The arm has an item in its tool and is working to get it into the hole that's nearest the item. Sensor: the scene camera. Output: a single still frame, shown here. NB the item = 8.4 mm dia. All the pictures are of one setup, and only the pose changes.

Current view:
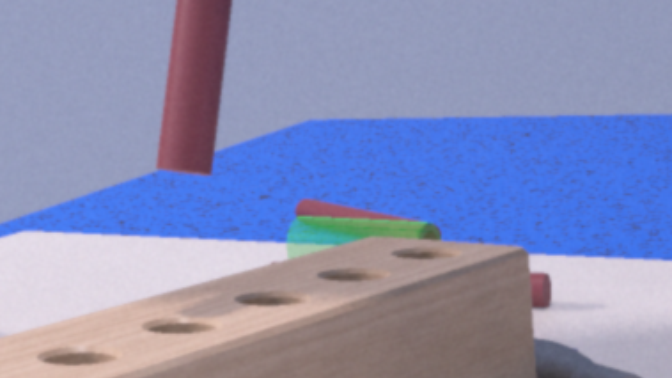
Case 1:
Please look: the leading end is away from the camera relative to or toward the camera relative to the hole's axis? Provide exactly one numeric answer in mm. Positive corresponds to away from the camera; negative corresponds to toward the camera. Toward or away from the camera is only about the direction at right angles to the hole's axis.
+4
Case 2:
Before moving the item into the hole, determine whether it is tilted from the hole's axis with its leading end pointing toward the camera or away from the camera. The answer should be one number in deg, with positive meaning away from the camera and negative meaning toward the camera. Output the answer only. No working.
-9.8
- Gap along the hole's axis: 23 mm

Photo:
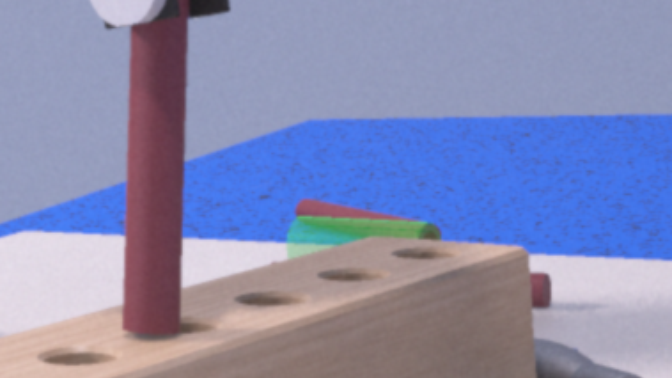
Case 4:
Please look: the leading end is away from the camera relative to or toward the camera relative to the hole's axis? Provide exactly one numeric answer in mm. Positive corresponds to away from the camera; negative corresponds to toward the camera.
-7
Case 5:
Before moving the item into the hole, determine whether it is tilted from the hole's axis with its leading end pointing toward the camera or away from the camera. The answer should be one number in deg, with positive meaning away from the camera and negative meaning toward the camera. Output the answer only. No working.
-5.6
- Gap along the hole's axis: 1 mm

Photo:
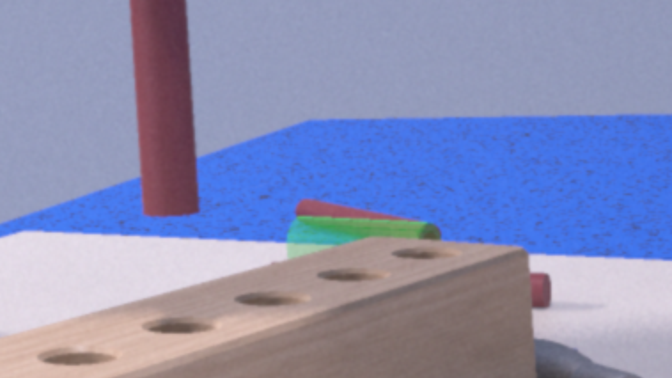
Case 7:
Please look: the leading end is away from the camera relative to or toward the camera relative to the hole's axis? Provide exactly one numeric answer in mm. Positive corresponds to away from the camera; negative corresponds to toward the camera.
-1
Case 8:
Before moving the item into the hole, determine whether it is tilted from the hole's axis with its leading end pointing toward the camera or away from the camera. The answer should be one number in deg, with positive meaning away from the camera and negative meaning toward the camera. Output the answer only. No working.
-0.3
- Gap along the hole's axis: 17 mm

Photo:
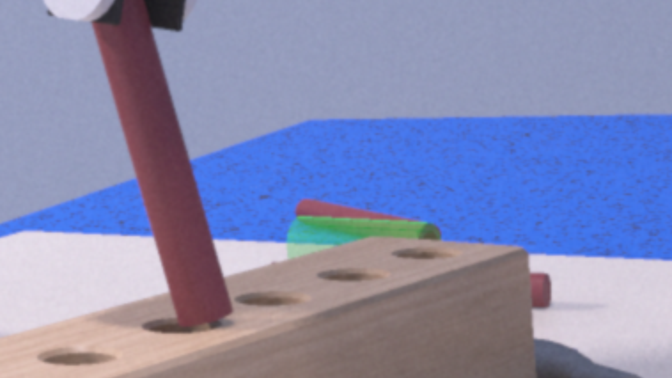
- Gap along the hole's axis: 1 mm

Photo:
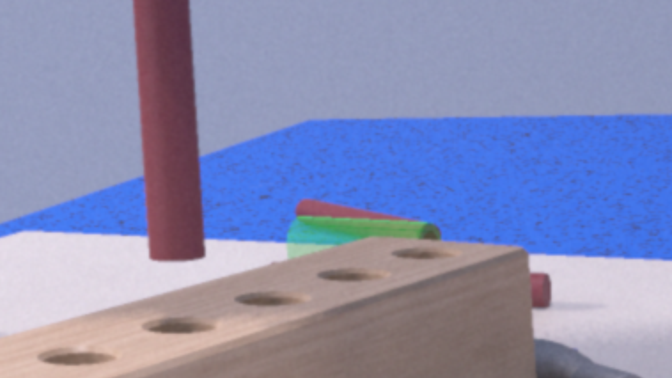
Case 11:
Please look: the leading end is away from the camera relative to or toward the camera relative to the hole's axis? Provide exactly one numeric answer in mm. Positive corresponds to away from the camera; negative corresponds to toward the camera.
0
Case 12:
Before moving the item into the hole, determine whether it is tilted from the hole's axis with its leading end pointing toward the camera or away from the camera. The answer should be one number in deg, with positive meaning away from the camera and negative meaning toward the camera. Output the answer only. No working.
0.0
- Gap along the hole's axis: 10 mm

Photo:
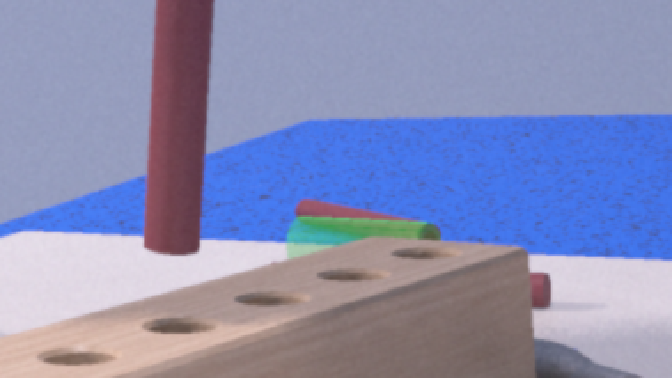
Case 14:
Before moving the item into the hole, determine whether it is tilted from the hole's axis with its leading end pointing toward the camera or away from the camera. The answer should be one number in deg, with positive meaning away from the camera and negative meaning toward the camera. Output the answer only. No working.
+6.7
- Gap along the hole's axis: 12 mm

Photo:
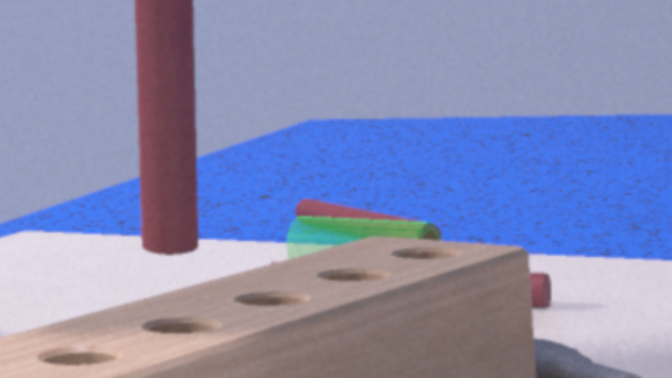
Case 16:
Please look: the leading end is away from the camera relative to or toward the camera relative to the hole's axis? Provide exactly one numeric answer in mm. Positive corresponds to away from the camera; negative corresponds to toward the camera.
-3
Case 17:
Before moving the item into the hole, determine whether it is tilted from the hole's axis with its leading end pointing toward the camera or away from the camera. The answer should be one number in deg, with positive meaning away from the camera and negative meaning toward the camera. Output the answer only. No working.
+10.0
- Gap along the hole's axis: 12 mm

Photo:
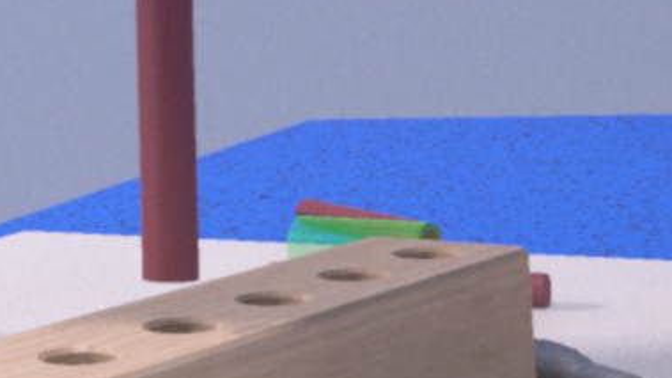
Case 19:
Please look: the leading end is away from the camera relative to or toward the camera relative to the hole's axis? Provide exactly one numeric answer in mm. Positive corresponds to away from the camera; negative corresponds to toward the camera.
-4
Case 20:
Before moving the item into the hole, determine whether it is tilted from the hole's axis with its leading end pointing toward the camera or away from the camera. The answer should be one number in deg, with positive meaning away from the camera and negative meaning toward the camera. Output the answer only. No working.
-2.7
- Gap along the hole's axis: 8 mm
